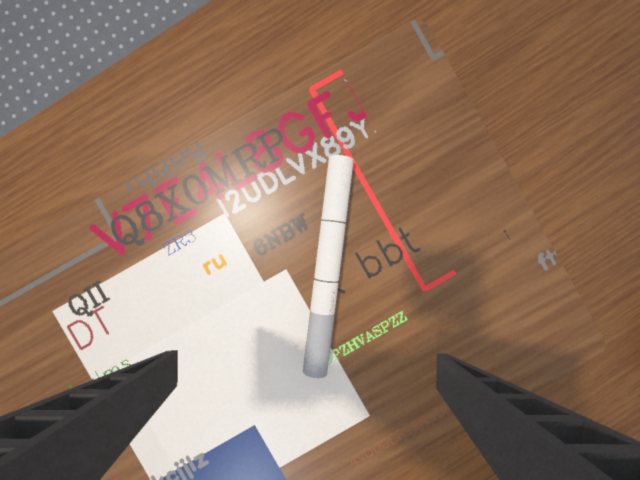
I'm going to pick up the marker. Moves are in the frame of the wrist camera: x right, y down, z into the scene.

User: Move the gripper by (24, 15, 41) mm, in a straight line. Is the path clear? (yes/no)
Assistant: yes
